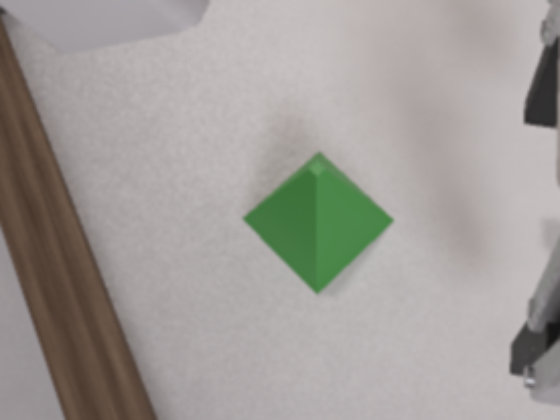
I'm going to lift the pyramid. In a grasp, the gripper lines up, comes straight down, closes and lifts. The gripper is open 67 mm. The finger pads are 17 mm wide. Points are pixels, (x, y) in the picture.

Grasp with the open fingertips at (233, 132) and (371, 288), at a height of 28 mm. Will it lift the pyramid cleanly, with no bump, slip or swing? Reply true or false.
true
